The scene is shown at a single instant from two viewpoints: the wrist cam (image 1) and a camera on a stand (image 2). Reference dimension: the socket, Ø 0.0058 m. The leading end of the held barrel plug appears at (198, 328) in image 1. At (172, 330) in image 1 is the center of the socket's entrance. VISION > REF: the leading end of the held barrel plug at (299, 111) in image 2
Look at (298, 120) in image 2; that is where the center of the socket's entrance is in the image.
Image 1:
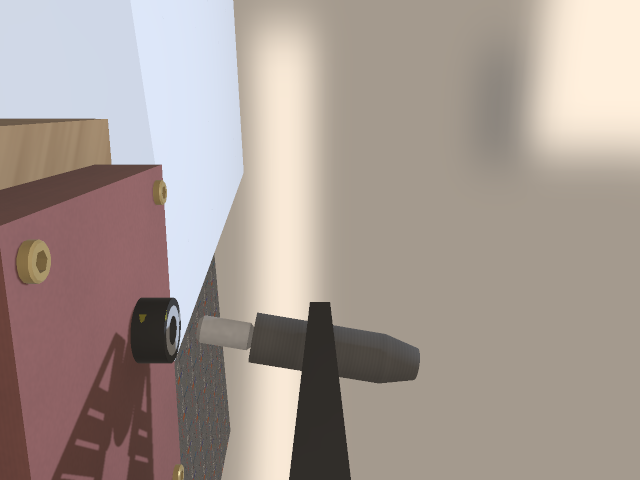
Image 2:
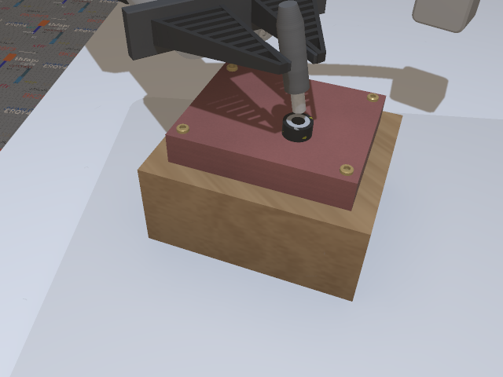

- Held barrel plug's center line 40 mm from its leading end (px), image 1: (393, 360)
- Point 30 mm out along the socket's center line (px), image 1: (324, 330)
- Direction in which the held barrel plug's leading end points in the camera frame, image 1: [-0.98, -0.17, -0.06]
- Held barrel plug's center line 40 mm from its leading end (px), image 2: (289, 16)
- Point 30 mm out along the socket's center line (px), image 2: (305, 54)
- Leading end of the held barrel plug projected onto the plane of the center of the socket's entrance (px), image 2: (298, 121)
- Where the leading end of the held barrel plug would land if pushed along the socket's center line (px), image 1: (173, 328)

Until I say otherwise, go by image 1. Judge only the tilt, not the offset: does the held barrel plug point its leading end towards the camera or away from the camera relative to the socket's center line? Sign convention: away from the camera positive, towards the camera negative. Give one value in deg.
-5.2

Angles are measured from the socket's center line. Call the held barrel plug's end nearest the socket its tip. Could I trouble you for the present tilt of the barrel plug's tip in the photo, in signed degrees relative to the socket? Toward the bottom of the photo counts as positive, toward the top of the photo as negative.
-9.2°

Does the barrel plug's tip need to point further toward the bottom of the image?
Yes
